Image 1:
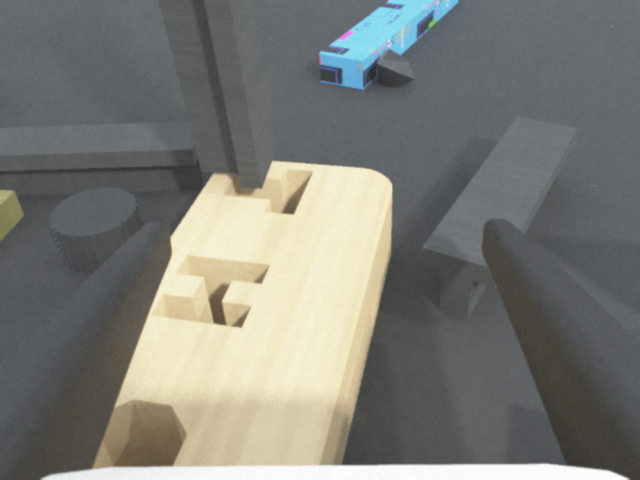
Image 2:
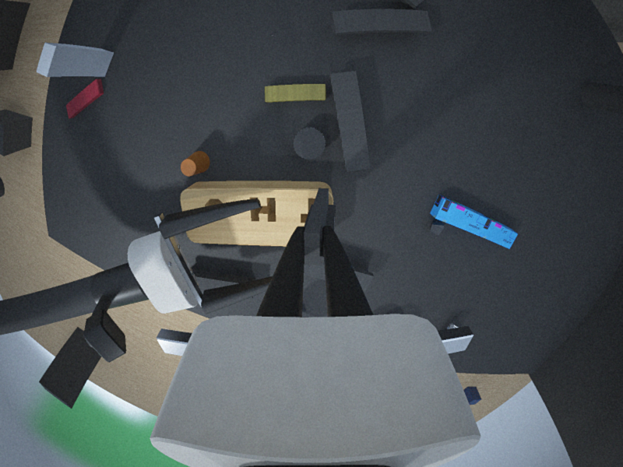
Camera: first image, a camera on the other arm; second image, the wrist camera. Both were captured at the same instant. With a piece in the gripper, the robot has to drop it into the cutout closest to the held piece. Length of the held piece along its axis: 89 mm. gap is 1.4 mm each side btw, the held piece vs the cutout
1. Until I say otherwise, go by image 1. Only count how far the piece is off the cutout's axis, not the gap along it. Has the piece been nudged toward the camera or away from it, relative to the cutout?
Away from it
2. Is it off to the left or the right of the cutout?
left
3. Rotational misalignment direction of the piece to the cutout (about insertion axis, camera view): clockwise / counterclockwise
counterclockwise
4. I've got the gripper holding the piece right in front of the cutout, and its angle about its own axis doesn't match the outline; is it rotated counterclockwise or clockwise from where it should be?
It's rotated 2° counterclockwise from where it should be.
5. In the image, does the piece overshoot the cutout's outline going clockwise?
No.
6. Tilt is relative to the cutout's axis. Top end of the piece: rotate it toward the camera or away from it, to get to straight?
Away
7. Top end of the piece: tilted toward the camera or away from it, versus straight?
Toward
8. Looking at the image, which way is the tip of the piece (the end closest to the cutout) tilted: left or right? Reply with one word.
right
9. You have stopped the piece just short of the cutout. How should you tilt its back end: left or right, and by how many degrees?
Right, 2°
